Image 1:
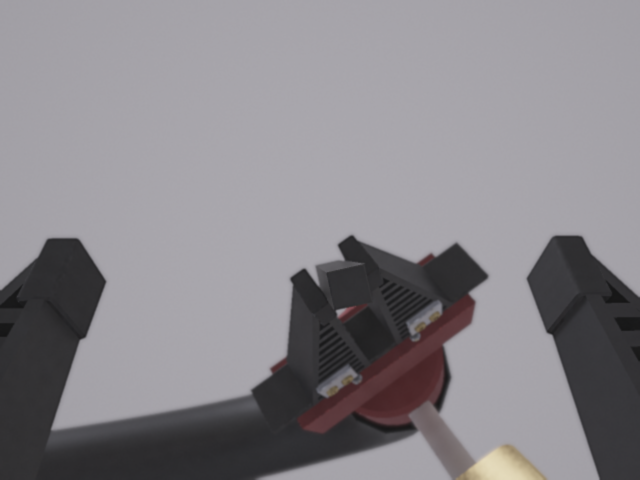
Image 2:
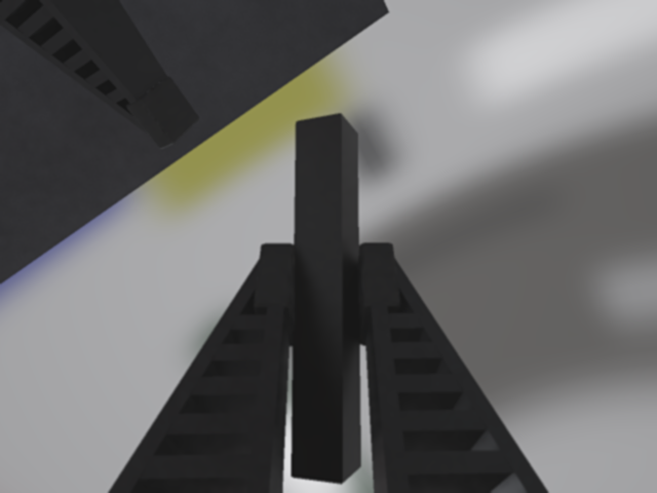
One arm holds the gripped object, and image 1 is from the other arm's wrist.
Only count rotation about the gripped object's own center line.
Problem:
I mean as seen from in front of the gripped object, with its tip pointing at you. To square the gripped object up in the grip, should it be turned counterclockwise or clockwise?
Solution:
Counterclockwise
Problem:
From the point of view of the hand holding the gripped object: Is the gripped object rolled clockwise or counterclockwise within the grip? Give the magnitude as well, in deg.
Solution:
22.5° counterclockwise
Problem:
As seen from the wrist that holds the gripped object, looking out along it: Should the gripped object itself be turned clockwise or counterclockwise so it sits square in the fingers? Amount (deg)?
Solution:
22.5° clockwise
